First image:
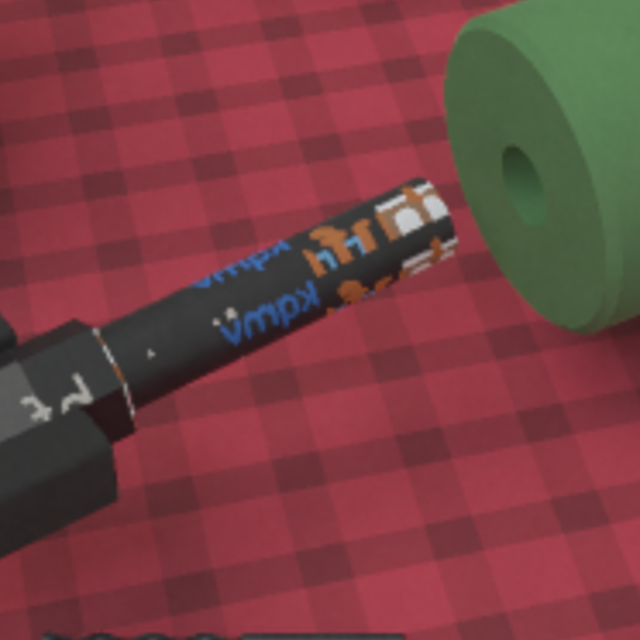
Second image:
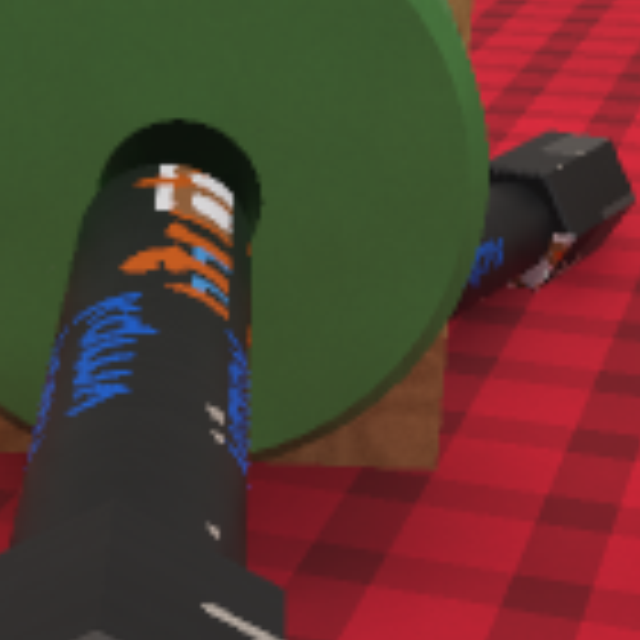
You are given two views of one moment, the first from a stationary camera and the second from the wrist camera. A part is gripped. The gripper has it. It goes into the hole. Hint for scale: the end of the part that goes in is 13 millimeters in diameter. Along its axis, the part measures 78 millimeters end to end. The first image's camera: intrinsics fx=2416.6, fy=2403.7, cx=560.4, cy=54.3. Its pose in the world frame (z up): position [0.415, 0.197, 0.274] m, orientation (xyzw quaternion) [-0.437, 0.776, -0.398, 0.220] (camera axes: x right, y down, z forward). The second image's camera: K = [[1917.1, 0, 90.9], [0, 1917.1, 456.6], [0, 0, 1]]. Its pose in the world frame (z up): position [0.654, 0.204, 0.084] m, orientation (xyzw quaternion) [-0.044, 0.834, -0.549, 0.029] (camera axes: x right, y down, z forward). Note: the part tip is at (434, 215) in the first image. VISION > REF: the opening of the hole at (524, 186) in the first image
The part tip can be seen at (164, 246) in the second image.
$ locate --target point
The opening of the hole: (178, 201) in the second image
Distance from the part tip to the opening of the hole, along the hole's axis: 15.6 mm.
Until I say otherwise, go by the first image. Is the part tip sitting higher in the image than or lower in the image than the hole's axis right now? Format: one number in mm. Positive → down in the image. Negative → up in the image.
-0.7
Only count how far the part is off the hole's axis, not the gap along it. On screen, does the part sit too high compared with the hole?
Yes
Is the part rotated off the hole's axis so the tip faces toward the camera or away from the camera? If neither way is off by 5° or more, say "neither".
neither
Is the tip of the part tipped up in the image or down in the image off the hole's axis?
Up
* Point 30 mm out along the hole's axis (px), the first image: (349, 252)
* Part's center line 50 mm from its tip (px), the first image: (133, 361)
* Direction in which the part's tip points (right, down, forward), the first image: [0.84, -0.39, 0.39]
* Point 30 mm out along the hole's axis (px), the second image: (150, 320)
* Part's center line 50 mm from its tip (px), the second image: (121, 615)
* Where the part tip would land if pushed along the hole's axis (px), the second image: (177, 191)
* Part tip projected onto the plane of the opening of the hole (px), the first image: (523, 182)
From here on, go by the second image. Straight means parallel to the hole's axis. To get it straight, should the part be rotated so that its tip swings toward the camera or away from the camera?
Away from the camera
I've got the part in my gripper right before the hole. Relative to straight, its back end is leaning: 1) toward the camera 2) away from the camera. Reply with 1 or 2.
2
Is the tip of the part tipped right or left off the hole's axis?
Left
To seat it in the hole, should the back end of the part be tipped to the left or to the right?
left
